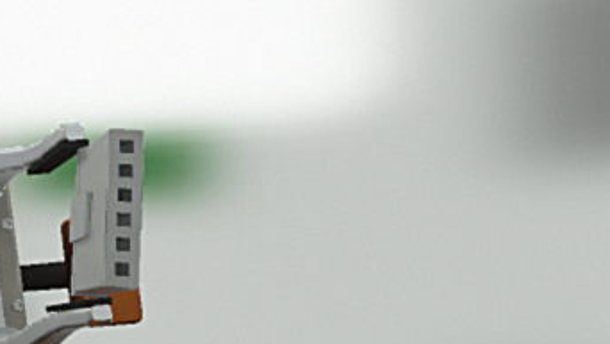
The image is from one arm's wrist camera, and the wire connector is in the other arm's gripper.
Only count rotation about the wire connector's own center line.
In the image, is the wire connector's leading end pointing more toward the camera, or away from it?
toward
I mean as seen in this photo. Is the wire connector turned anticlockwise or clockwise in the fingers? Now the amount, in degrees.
clockwise, 10°
